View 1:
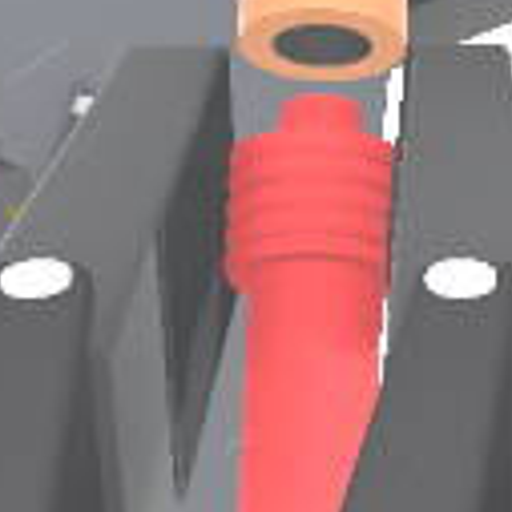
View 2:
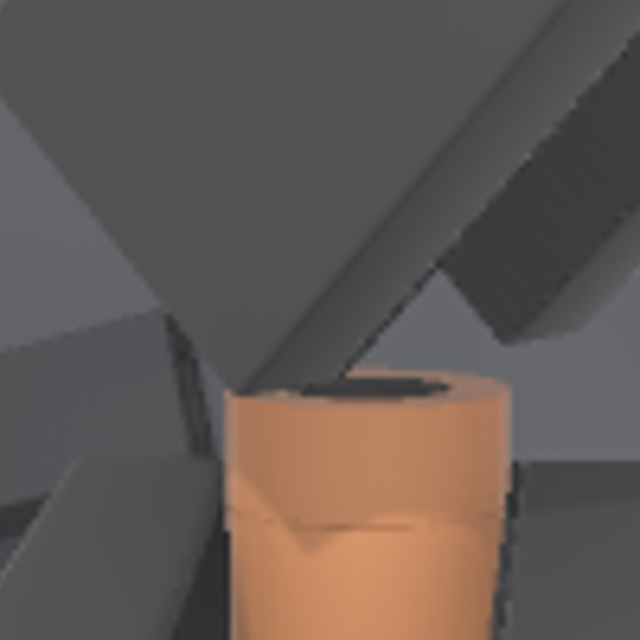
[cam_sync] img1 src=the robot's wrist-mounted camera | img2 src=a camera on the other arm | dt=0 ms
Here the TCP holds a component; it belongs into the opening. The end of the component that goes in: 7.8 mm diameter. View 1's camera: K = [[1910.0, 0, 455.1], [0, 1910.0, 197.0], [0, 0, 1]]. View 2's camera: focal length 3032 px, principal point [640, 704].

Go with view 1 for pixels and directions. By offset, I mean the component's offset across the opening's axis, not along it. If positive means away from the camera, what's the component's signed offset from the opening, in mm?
+2 mm
